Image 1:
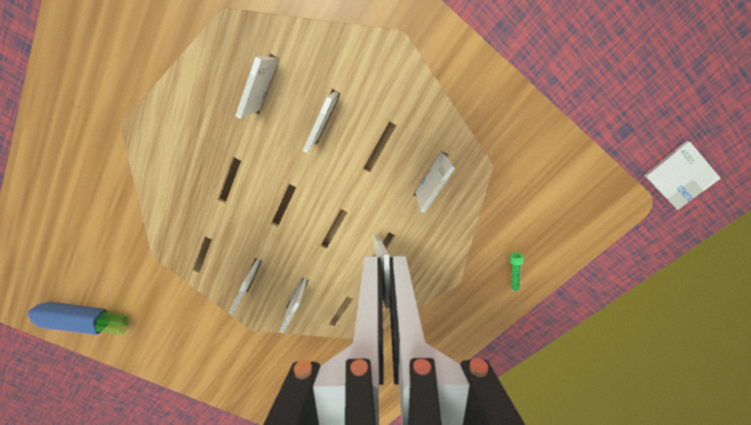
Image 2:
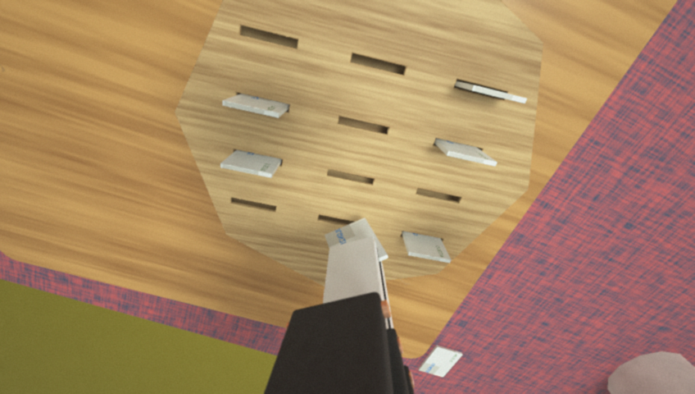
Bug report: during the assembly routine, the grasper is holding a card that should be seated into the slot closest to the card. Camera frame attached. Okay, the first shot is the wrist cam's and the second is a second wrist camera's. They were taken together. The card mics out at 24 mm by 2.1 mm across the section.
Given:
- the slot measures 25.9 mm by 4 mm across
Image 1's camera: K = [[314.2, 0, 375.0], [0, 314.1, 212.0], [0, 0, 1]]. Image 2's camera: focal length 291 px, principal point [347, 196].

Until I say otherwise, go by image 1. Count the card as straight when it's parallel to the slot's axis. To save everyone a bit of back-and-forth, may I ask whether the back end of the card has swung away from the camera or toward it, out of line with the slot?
Toward
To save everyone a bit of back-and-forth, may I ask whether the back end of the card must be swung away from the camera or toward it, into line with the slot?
Away
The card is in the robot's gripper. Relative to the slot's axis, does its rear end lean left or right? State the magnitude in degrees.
8° right
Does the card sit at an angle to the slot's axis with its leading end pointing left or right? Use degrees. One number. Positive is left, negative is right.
8
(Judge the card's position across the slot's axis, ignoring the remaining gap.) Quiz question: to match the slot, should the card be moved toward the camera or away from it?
Away from it
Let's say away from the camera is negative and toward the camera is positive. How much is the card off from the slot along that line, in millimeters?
+4.1 mm
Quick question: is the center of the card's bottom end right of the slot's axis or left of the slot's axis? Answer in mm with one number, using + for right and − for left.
-2.1
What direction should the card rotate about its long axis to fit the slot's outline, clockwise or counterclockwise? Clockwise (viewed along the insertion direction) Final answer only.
Clockwise
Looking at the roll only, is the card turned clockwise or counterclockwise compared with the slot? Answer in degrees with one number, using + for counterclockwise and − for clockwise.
30
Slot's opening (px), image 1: [380, 251]
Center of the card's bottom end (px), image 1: [376, 257]
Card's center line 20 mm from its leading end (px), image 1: [382, 271]
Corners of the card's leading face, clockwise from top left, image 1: [373, 234], [377, 234], [379, 278], [375, 278]
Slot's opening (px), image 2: [339, 221]
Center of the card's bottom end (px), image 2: [345, 227]
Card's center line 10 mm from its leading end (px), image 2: [350, 238]
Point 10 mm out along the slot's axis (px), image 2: [339, 231]
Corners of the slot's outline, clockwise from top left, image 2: [318, 214], [362, 223], [360, 228], [317, 220]
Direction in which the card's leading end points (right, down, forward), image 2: [-0.28, -0.48, 0.83]
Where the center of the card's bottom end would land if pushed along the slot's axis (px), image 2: [345, 217]
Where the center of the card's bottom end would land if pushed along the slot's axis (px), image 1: [376, 245]
